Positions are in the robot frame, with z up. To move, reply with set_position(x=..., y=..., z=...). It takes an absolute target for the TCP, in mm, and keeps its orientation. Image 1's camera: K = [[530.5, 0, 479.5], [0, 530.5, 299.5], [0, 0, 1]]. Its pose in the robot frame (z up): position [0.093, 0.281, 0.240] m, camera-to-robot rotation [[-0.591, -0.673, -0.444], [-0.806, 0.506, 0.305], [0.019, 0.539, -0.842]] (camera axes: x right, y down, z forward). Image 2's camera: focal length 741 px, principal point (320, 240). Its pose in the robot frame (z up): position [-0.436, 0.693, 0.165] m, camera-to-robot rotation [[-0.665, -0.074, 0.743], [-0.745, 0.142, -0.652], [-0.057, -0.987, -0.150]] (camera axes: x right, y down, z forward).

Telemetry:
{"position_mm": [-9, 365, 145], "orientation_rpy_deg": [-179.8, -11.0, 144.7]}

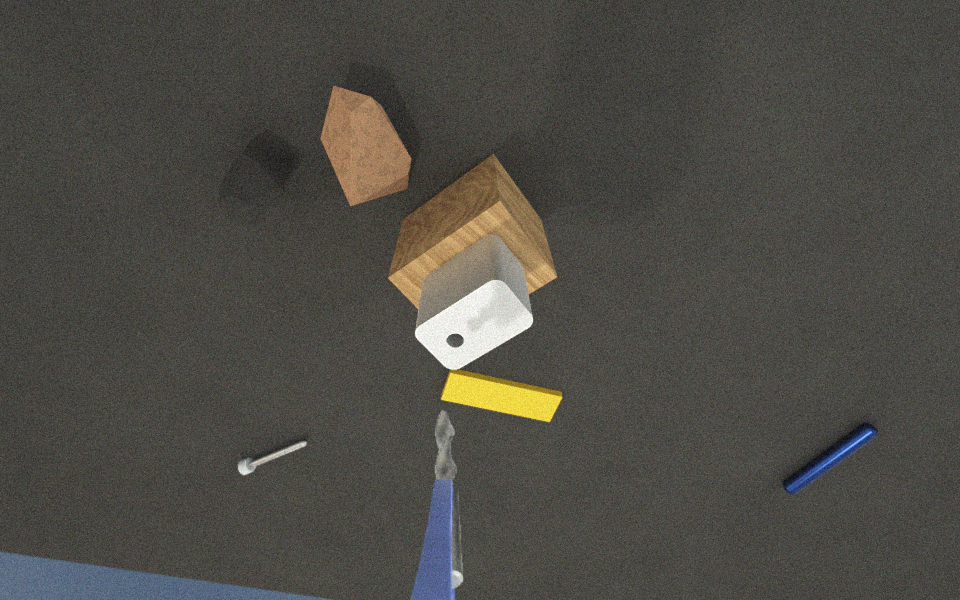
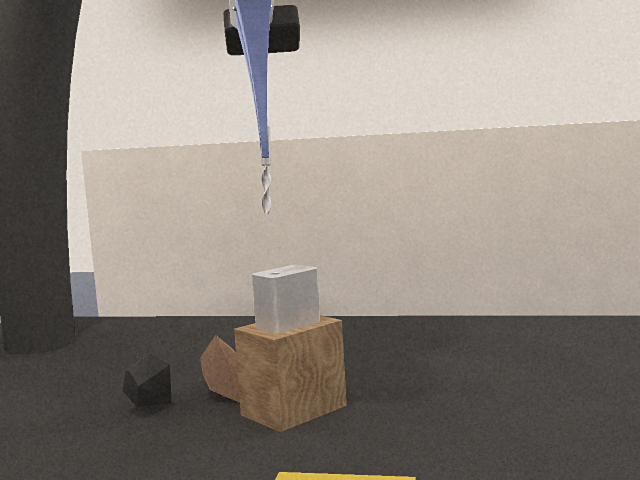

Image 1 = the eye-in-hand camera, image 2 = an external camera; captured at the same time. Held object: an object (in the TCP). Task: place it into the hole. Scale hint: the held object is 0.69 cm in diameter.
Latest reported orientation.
[-179.8, -11.0, 144.7]
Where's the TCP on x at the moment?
-9 mm
